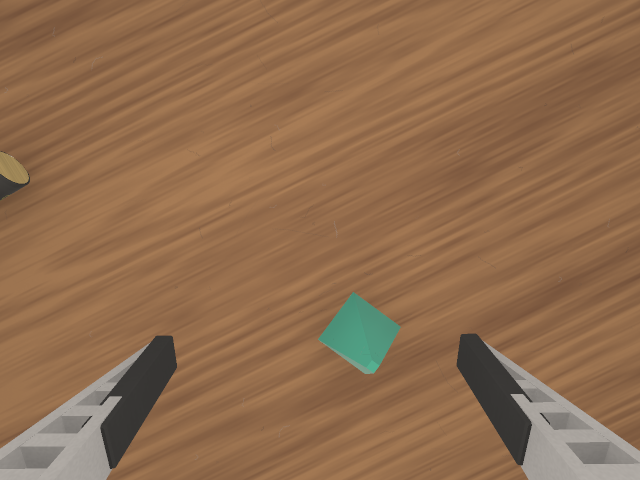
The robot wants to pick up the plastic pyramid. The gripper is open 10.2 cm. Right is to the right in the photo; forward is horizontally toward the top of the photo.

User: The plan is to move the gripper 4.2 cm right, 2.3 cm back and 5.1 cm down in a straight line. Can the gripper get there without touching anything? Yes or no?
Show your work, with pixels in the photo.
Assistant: Path of the gripper's tip: [317, 350] to [397, 359]
Height above the table: 4.3 cm to -0.8 cm
After 5.6 cm, a finger hits the table at [271, 369].
Answer: No
